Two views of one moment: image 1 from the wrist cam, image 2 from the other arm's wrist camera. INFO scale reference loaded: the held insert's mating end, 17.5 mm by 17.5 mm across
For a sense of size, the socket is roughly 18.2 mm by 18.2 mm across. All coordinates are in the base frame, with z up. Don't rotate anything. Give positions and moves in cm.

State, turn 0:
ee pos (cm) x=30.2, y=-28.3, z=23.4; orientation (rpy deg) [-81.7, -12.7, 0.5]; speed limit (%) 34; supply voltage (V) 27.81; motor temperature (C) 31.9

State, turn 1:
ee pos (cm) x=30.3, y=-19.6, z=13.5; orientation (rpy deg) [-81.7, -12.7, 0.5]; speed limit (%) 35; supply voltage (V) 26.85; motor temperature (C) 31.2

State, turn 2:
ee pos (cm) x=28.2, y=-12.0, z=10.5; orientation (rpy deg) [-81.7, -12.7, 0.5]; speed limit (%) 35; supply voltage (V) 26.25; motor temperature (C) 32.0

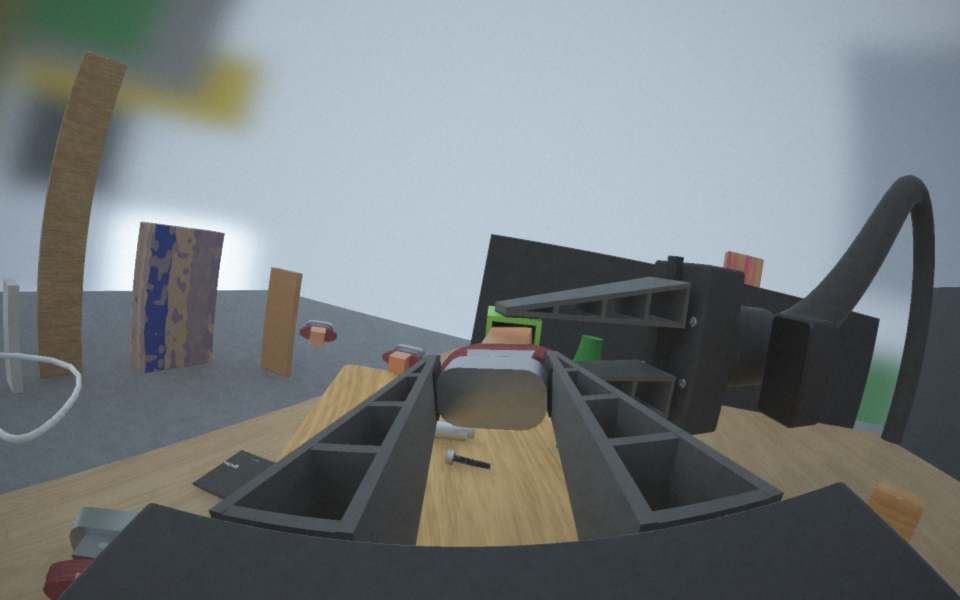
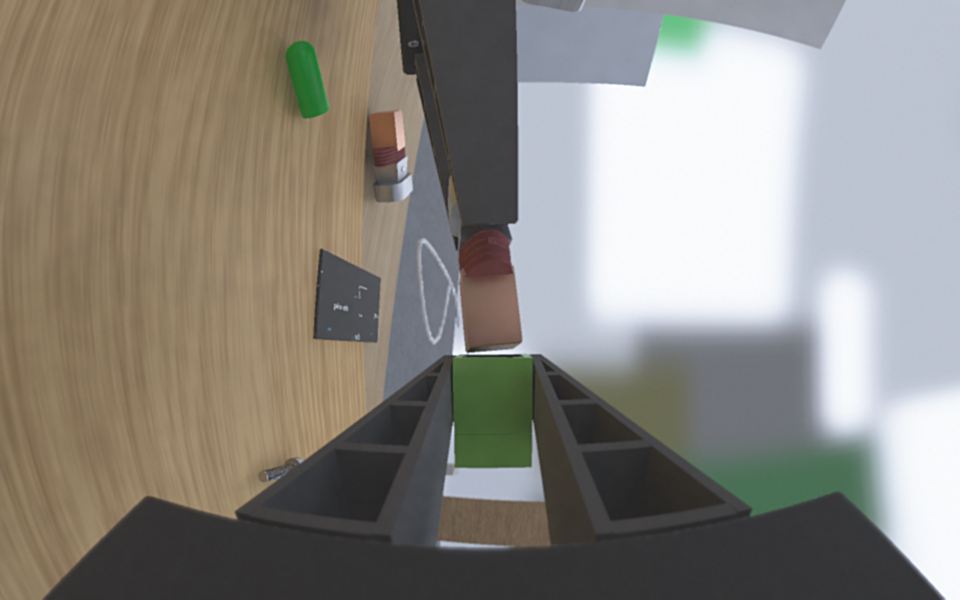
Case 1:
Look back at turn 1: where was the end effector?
x=30.3, y=-19.6, z=13.5
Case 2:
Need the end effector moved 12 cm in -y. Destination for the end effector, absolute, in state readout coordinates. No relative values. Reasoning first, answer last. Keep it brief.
Now at x=28.2, y=-12.0, z=10.5
Move by x=0.0, y=-12.0, z=0.0
x: 28.2 + 0.0 = 28.2
y: -12.0 - 12.0 = -24.0
z: 10.5 + 0.0 = 10.5
Answer: x=28.2, y=-24.0, z=10.5
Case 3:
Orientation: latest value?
[-81.7, -12.7, 0.5]
